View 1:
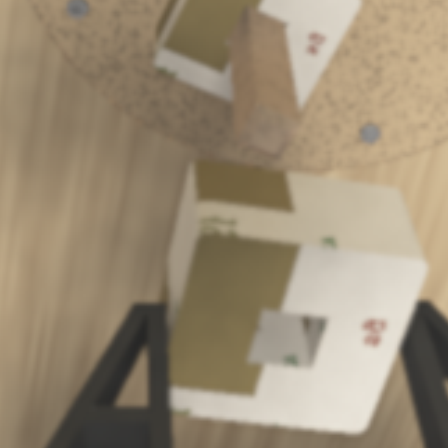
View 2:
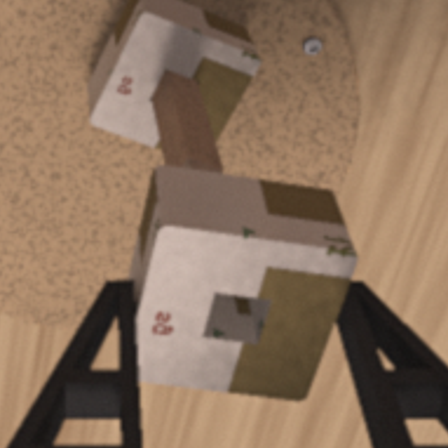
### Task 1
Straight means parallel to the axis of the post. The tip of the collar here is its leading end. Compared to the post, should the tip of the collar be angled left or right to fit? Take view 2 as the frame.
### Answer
Left.
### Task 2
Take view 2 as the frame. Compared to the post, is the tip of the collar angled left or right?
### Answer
Right.
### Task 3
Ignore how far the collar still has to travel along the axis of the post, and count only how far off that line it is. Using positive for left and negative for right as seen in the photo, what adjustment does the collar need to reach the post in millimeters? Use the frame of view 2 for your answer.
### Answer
+1.3 mm
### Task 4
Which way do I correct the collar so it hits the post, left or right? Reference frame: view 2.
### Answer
left
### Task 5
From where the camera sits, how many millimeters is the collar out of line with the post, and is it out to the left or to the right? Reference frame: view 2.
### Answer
1.3 mm, to the right
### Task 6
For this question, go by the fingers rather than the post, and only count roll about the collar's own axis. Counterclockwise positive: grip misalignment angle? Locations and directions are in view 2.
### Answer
-9.6°
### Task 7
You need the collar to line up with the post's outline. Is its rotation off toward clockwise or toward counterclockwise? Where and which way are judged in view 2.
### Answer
It's off toward counterclockwise.
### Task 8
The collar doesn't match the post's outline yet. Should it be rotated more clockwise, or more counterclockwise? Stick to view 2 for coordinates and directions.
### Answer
It should be rotated more clockwise.
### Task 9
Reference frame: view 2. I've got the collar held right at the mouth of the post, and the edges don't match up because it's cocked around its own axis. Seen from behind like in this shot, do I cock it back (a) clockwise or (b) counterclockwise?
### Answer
a
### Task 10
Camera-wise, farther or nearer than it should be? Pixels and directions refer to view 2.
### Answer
Nearer
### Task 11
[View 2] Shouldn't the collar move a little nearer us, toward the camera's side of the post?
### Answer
No
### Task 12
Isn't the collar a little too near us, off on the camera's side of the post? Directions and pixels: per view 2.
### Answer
Yes
